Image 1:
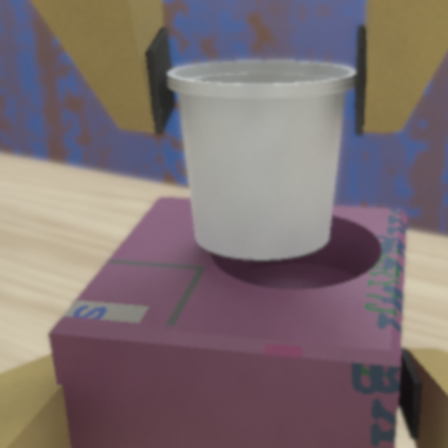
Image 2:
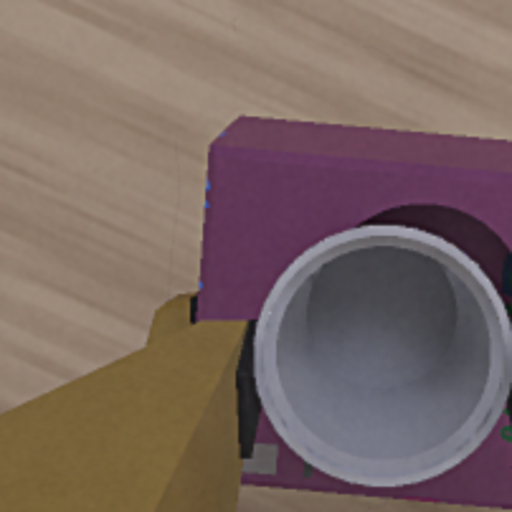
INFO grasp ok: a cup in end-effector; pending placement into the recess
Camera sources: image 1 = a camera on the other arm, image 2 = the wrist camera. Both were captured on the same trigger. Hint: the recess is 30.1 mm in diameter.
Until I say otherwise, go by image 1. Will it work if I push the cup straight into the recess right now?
Not yet. Swing the cup's tail end 6.3 degrees toward the viewer, pivoting on its leading end. Shift the cup 6 mm to the right. Then push it straight in.
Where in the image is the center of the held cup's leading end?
(262, 235)
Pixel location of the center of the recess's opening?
(295, 246)
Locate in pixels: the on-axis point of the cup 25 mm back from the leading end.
(261, 92)
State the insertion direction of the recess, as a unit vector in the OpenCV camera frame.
[0.03, 0.91, 0.42]
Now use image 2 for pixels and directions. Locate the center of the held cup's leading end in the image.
(381, 312)
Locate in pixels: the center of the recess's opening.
(422, 305)
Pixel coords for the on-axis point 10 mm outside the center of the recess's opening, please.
(424, 326)
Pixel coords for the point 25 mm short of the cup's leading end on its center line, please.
(383, 350)
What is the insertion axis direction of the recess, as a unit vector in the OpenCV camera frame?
[0.01, -0.14, 0.99]
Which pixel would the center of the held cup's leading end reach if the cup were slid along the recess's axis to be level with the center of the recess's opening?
(381, 307)
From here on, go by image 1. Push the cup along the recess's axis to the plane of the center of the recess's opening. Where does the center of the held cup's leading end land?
(262, 246)
